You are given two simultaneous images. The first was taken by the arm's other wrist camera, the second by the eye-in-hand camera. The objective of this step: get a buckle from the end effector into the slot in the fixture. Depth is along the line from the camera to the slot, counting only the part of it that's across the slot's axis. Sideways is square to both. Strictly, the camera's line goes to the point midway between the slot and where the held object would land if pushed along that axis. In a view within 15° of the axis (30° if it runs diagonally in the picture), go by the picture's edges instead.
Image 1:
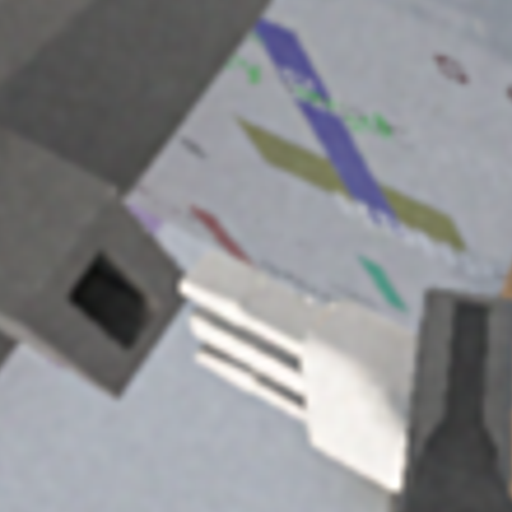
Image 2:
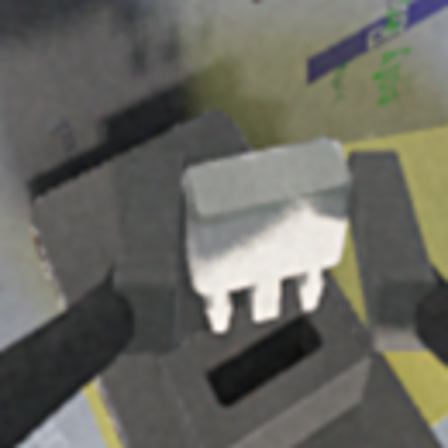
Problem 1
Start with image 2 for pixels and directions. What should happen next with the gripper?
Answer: Roll the buckle 17 deg counterclockwise, as seen from its tail end. Shift the buckle 0.9 mm right and 5.5 mm toward the camera. Then guide it straight in.
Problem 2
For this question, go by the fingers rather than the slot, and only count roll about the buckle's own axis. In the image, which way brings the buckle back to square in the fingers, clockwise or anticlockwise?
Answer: clockwise
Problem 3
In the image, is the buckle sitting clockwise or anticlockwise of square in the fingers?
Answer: anticlockwise
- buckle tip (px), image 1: (204, 305)
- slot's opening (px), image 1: (116, 301)
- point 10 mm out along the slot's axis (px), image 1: (180, 339)
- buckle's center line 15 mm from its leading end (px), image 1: (307, 361)
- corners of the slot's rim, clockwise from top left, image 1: (103, 244), (163, 305), (128, 354), (63, 297)
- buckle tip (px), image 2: (260, 301)
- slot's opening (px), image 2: (264, 357)
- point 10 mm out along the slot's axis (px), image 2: (265, 335)
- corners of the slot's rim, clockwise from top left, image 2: (200, 369), (303, 306), (326, 345), (222, 412)
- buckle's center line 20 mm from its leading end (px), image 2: (264, 244)
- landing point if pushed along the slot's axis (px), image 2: (260, 321)
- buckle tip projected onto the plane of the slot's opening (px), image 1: (148, 273)
